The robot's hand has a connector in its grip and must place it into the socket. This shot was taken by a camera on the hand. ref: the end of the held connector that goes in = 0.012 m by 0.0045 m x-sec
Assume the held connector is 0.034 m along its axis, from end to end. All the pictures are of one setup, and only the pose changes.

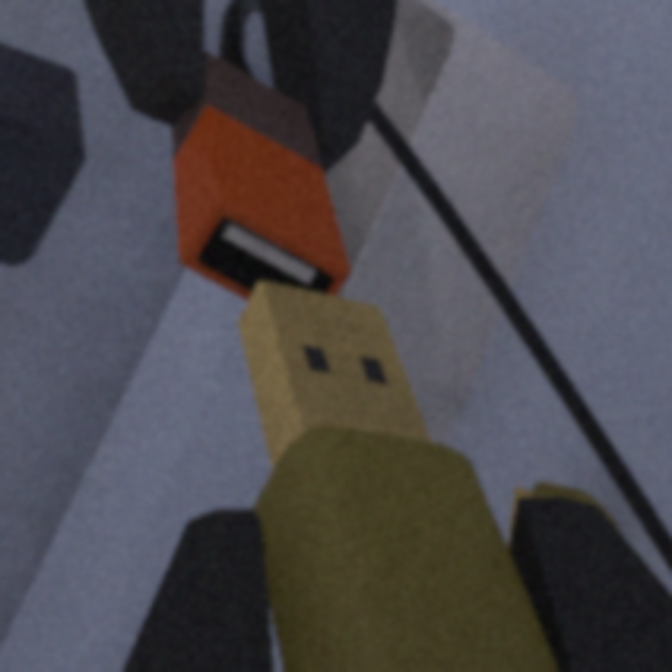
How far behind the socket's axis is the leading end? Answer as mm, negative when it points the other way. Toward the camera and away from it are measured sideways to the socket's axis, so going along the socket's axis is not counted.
-4.0
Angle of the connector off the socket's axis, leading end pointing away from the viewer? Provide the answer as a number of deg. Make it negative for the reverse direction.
-11
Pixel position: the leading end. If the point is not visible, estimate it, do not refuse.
[309, 312]
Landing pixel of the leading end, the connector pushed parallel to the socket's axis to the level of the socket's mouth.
[289, 222]

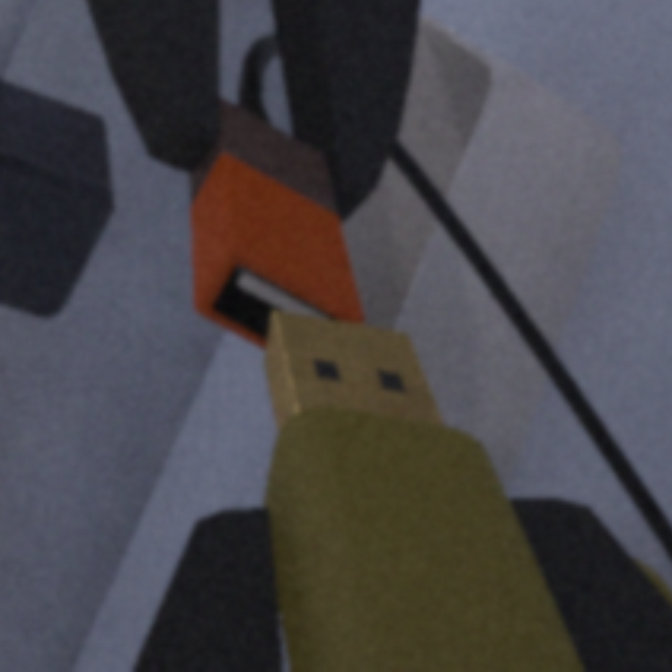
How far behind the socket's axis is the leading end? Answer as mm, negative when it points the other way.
-5.4
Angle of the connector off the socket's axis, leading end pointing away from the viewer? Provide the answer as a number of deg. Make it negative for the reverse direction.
+4
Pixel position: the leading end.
[336, 346]
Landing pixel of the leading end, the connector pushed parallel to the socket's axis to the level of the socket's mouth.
[316, 253]

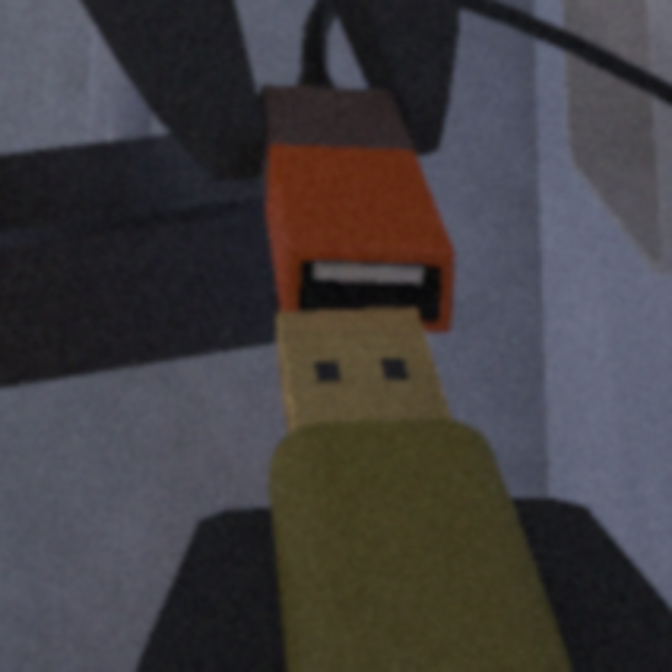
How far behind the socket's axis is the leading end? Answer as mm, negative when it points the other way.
+0.3
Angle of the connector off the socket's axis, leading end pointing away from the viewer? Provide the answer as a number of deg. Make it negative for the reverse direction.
0
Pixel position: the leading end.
[347, 334]
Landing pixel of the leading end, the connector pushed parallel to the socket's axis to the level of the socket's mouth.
[339, 302]

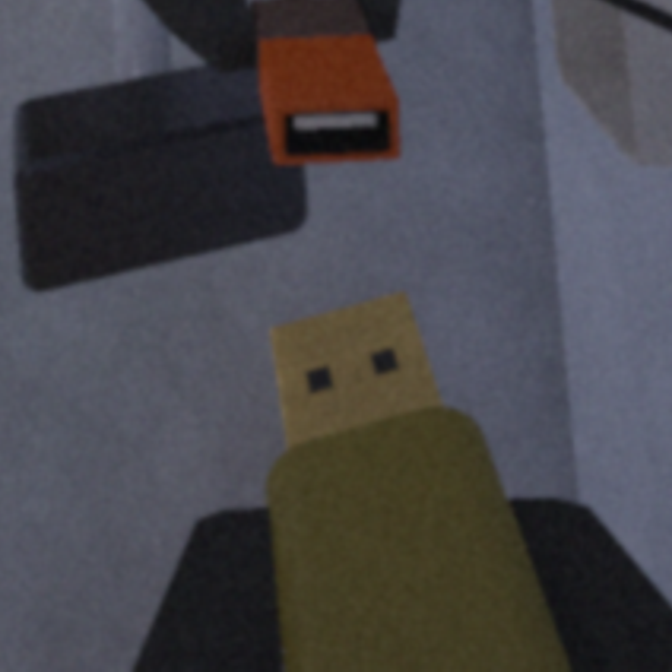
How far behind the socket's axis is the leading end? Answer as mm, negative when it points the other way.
-5.0
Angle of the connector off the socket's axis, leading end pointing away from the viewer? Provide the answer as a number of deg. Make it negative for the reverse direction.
0
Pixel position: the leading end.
[343, 331]
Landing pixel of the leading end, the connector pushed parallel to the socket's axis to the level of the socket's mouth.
[288, 104]

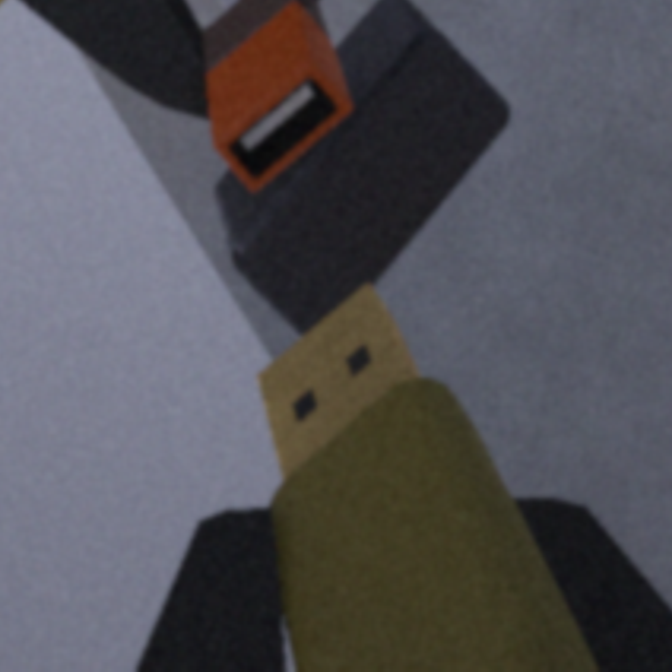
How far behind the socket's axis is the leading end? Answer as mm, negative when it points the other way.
+1.7
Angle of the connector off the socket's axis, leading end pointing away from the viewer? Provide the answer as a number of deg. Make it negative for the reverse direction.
+4
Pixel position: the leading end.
[326, 348]
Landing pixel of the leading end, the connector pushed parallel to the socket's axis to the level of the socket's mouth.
[285, 142]

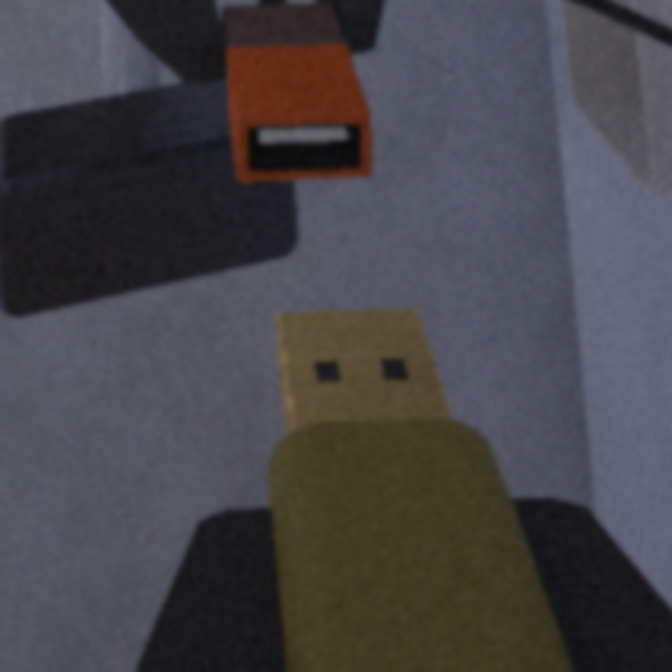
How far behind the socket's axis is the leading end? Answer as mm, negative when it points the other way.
0.0
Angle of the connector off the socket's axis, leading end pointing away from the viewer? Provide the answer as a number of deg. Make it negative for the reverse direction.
0
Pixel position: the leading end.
[347, 334]
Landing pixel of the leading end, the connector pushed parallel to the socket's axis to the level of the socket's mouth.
[304, 147]

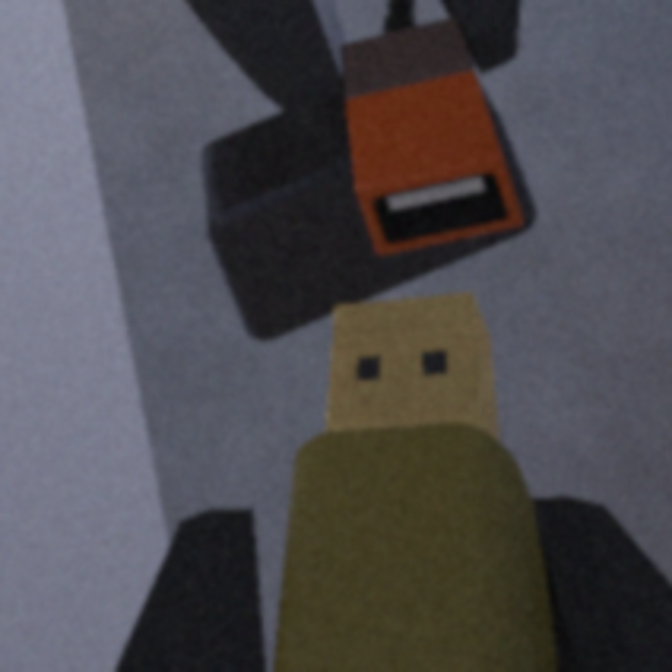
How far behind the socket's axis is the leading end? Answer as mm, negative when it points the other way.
-3.1
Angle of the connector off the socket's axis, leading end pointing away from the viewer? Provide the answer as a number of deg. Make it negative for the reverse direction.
-3
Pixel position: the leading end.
[410, 320]
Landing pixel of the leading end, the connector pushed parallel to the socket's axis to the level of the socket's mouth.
[389, 183]

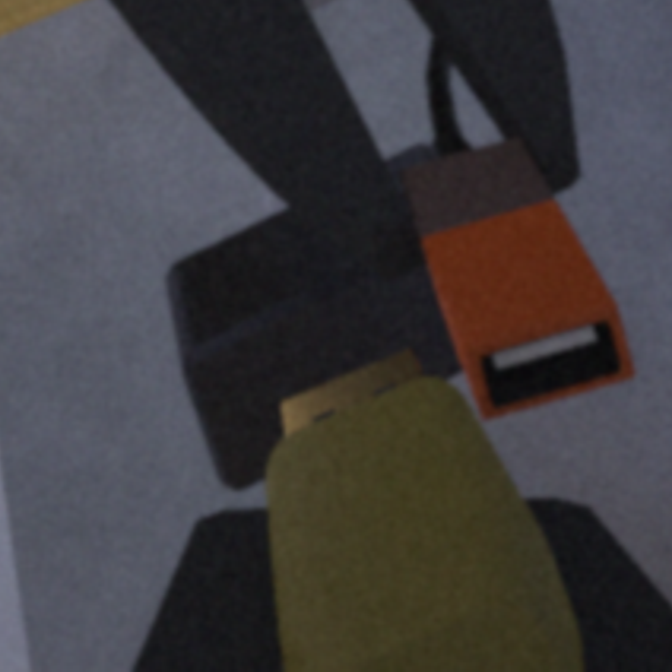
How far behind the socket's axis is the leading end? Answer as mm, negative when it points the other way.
-9.5
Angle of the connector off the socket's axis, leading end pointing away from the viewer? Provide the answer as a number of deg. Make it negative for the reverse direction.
+24
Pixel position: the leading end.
[356, 406]
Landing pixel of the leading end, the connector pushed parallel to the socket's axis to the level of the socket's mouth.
[339, 330]
